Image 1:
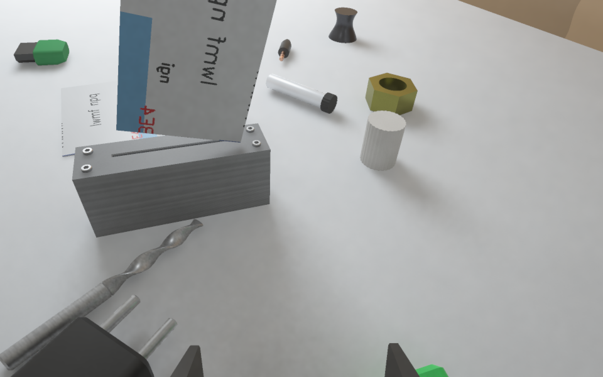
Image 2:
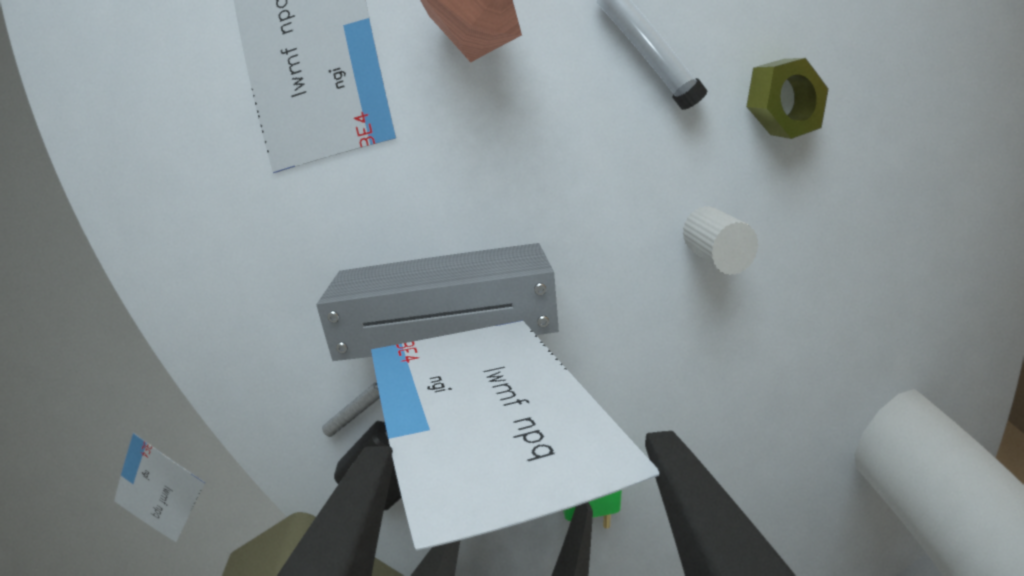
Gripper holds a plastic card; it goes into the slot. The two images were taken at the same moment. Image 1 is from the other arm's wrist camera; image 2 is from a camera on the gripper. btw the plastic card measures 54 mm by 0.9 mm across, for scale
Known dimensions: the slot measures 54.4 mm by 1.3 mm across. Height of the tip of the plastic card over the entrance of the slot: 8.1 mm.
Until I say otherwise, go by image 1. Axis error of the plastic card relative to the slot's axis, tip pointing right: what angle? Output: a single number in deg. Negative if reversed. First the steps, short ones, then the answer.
Tip at (182, 136)
50 mm back along its center line: (198, 26)
If it were straight, that would be at (163, 23)
The difference has a component of 34.1 px right
At about 2.76 px/mm, that's 34.1 / 2.76 = 12.4 mm
Its back end leans asin(12.4 / 50) = 14° that way, so its tip points left
Answer: -14
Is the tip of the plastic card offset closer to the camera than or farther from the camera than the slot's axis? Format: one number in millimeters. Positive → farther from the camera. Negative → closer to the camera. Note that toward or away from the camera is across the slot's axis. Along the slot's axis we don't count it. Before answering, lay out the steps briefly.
Image 1: tip at (182, 136), slot at (174, 146)
Image 2: tip at (448, 335), slot at (436, 315)
Let g be the gap along the axis, d the offset away from image 1's camera, and s the offset to the right in image 1
s ≈ 4.1 mm
In image 1 it looks 4.1 mm out along the axis: 0.82 g + 0.58 d - 0.01 s = 4.1
In image 2 it looks 6.2 mm out along the axis: 0.42 g - 0.88 d - 0.23 s = 6.2
Solving: g = 8.1 mm, d = -4.3 mm
Answer: -4.3
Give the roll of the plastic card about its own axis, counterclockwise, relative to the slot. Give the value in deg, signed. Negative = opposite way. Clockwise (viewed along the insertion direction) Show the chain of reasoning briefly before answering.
Across its tip, its midline runs from (119, 130) to (237, 142)
Matched to the slot, that would run from (119, 132) to (236, 140)
So it's rolled about 3° clockwise
Answer: -3
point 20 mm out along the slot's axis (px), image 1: (167, 109)
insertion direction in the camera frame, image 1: [-0.06, 0.74, 0.67]
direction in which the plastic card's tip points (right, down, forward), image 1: [-0.30, 0.75, 0.59]
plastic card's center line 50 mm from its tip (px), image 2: (492, 417)
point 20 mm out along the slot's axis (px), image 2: (433, 342)
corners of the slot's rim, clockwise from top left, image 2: (365, 323), (508, 304), (509, 307), (366, 326)
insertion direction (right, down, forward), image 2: [-0.09, -0.37, 0.93]
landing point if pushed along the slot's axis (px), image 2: (449, 325)
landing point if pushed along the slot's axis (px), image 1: (184, 151)
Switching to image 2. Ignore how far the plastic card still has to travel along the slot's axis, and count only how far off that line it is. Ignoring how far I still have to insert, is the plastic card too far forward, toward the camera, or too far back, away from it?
It's too far back.
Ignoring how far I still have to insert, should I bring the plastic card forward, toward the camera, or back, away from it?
I should bring it forward.
